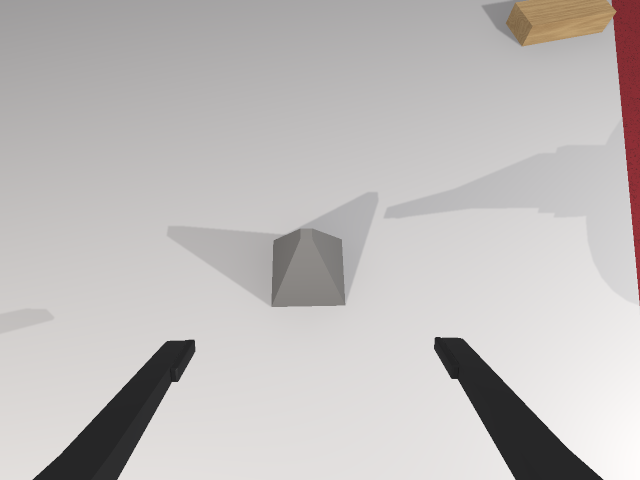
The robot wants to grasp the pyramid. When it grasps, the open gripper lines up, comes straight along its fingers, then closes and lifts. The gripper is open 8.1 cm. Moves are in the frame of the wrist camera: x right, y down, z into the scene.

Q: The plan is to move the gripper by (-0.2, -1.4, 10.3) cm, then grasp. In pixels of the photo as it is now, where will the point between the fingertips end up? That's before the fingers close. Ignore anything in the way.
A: (314, 274)

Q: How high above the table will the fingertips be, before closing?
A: 2.8 cm

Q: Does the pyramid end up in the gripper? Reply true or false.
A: false

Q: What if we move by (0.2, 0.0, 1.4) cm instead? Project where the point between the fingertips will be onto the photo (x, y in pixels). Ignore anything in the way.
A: (320, 333)

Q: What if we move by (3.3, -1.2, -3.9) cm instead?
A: (449, 337)
